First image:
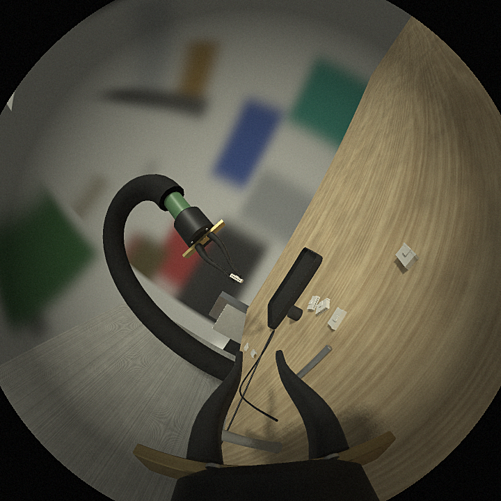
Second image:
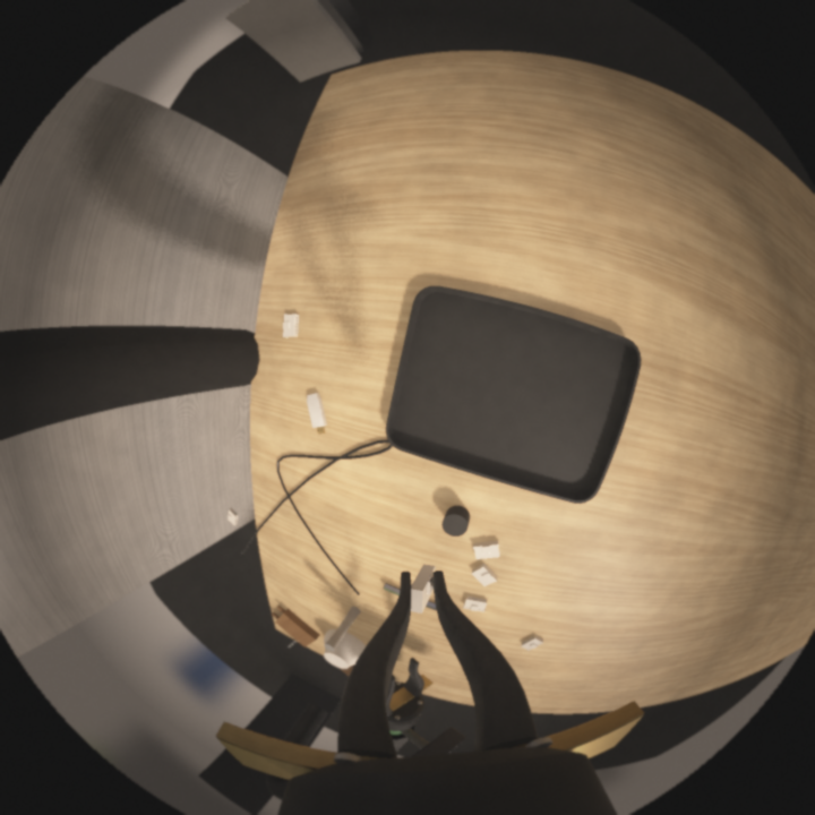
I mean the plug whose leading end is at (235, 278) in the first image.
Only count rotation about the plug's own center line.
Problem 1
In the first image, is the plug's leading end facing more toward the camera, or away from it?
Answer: Toward
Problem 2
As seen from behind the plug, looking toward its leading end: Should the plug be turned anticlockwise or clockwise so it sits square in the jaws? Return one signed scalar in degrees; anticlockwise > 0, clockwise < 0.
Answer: +18
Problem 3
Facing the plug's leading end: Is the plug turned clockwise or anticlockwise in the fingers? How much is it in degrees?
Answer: 18° anticlockwise
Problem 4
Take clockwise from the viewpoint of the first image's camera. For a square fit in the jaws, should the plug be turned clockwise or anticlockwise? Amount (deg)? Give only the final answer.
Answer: 18° clockwise
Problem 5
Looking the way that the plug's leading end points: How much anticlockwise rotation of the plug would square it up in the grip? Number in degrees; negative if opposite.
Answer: +18
